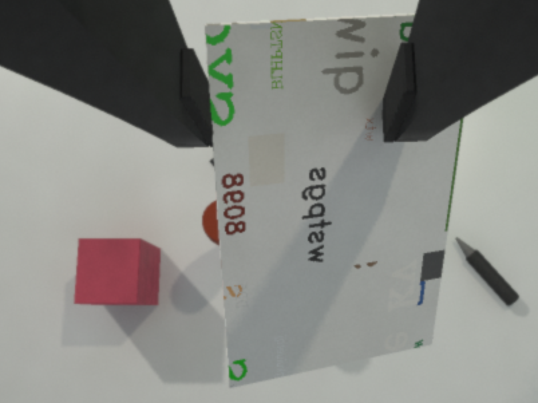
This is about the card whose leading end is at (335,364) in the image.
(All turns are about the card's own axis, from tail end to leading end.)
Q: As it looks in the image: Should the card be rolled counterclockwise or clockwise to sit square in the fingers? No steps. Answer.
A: clockwise
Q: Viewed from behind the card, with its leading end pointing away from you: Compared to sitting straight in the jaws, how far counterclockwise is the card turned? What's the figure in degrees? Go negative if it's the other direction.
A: 17
